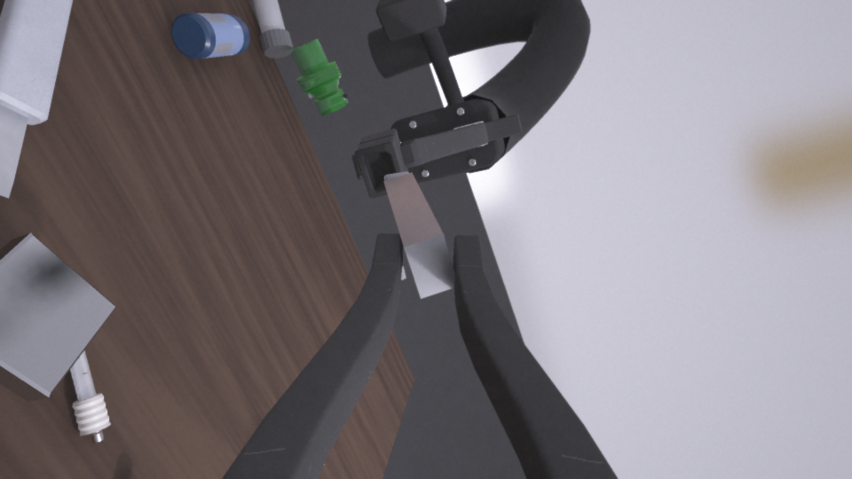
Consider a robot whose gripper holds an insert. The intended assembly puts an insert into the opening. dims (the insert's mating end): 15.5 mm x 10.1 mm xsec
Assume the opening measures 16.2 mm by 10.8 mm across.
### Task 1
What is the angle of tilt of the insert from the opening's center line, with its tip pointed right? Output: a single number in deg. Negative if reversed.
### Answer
-10

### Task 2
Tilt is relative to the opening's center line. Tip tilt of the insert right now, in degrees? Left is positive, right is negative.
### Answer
+10°

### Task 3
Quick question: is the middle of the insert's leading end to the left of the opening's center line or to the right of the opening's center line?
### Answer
Right

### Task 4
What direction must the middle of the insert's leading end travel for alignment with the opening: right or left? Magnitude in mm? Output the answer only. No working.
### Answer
9.6 mm left

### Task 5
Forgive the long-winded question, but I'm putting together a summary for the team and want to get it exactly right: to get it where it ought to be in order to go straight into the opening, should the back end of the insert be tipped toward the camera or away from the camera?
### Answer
Away

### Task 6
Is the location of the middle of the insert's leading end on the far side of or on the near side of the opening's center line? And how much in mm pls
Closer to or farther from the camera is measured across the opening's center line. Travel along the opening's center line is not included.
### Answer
0.9 mm to the far side

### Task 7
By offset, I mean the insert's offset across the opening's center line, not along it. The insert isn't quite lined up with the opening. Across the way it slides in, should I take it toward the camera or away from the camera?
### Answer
toward
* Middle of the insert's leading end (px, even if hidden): [401, 189]
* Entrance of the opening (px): [380, 171]
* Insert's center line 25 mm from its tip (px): [410, 212]
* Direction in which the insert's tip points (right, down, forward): [-0.17, -0.40, 0.90]
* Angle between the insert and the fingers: 14 degrees
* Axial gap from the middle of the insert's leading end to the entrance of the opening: 13.0 mm
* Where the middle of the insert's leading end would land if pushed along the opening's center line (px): [403, 178]
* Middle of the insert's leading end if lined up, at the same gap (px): [377, 181]
